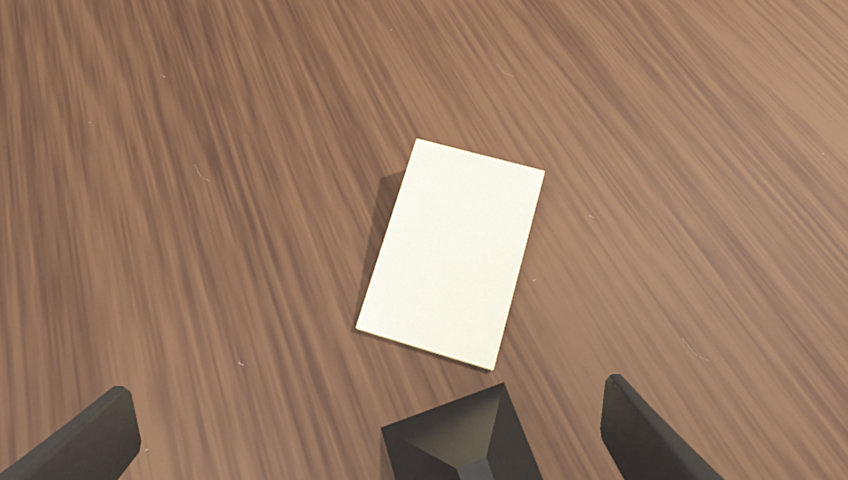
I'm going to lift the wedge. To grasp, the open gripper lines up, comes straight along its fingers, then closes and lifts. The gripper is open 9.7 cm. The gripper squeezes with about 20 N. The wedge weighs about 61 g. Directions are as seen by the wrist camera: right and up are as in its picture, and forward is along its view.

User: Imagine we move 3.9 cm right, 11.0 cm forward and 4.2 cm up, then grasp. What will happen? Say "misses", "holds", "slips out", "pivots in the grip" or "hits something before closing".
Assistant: holds

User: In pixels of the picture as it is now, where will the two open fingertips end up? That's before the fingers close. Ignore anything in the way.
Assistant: [378, 227] and [592, 223]

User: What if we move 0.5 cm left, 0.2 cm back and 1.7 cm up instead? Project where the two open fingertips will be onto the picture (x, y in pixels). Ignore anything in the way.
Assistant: [105, 334] and [580, 324]

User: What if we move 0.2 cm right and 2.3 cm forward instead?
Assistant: [200, 381] and [573, 372]

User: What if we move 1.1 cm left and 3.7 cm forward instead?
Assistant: [180, 367] and [516, 359]

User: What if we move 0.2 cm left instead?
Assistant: [127, 417] and [593, 405]

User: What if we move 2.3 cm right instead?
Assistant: [248, 417] and [713, 405]

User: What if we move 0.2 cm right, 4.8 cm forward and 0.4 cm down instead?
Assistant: [239, 371] and [549, 364]

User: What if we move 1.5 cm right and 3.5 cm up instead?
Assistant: [207, 246] and [671, 238]
